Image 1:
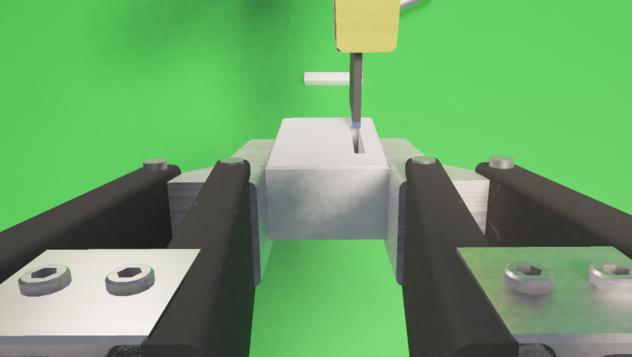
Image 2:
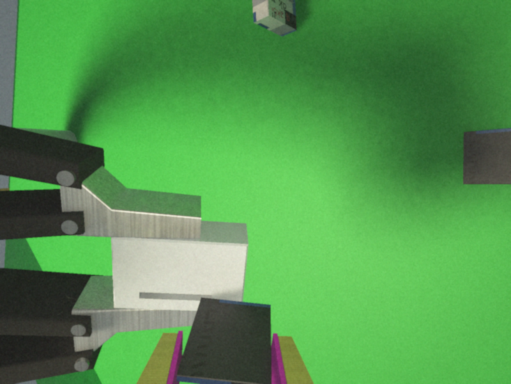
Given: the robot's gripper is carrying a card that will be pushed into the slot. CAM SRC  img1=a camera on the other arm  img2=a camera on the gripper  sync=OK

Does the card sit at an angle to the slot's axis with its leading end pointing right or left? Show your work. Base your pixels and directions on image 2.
Leading end at (235, 303)
30 mm back along its center line: (224, 376)
If it were straight, that would be at (236, 377)
The difference has a component of 12.2 px left
At about 3.89 px/mm, that's 12.2 / 3.89 = 3.1 mm
Its tail end leans asin(3.1 / 30) = 6° that way, so its leading end points right
Final answer: Right

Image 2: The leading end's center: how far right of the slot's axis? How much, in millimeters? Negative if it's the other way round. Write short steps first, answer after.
Leading end at (235, 303), slot at (175, 296)
Gap along the axis ≈ 1.6 mm
Pushed straight in, it lands at (235, 300)
Its miss has a component of 59.8 px right
Scale that way ≈ 2.91 px/mm
Offset = 59.8 / 2.91 = 20.5 mm
Final answer: 20.5

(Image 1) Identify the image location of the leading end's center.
(354, 113)

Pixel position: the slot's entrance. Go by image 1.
(356, 138)

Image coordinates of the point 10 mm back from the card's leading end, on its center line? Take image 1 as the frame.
(355, 80)

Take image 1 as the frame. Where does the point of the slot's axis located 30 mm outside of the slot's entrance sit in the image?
(358, 15)

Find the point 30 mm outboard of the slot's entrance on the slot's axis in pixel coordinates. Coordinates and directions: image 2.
(156, 369)

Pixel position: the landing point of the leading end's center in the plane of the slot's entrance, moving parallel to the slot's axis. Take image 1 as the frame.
(354, 119)

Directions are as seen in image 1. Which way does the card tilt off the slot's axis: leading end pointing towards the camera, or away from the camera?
Away

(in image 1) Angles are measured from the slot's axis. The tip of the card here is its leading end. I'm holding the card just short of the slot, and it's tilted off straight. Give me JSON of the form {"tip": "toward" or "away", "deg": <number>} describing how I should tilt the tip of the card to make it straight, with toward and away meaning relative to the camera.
{"tip": "toward", "deg": 6}
